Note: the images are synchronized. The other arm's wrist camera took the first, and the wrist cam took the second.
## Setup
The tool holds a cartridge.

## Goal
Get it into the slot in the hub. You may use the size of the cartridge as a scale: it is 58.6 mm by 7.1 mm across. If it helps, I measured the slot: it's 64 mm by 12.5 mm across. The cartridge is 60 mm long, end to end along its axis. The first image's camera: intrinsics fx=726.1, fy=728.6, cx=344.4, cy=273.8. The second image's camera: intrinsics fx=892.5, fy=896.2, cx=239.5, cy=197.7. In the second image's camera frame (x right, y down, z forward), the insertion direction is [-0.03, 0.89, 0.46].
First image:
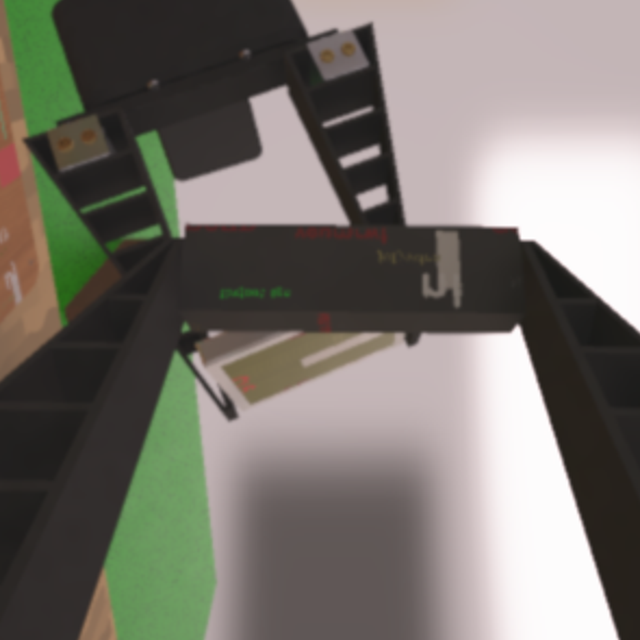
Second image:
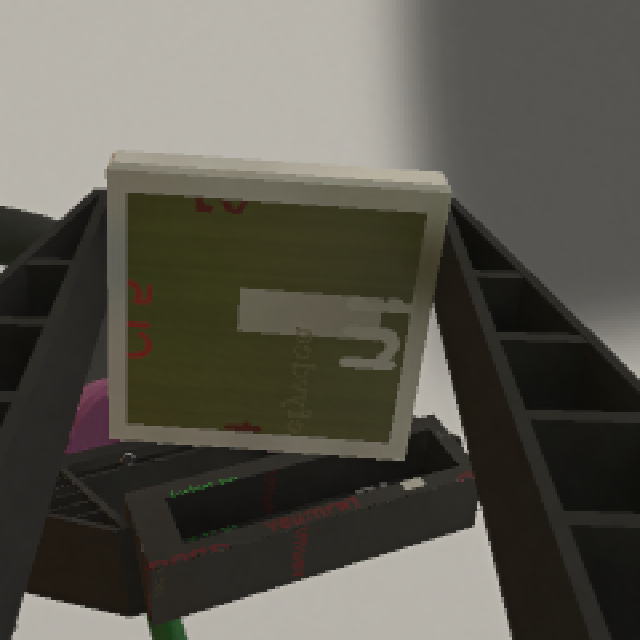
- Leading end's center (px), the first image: [304, 311]
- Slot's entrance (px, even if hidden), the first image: [359, 291]
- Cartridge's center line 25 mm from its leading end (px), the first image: [311, 338]
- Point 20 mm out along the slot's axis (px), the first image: [358, 316]
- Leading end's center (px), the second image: [256, 440]
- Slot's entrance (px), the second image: [316, 481]
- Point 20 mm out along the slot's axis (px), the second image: [322, 408]
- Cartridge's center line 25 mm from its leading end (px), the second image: [265, 337]
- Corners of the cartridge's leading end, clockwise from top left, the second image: [119, 422], [395, 442], [398, 460], [114, 439]
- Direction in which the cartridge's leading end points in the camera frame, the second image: [-0.05, 0.90, 0.44]
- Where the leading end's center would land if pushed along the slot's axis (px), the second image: [254, 498]
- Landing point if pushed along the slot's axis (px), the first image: [300, 290]
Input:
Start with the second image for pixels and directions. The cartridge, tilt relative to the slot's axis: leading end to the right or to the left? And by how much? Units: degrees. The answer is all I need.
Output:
1 degree left
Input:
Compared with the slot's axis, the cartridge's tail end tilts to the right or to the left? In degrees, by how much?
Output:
1 degree right
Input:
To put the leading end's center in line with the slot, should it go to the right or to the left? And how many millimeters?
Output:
12.9 mm right
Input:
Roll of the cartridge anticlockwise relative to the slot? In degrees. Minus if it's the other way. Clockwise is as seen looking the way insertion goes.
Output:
-24
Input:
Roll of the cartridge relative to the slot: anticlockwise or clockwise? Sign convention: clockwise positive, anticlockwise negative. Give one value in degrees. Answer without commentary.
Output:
24
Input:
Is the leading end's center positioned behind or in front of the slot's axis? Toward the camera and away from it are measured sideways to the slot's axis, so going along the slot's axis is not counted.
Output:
In front
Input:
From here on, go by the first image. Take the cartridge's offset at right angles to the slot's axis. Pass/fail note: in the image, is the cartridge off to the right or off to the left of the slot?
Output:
Off to the left
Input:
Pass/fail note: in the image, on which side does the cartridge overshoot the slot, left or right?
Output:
Left
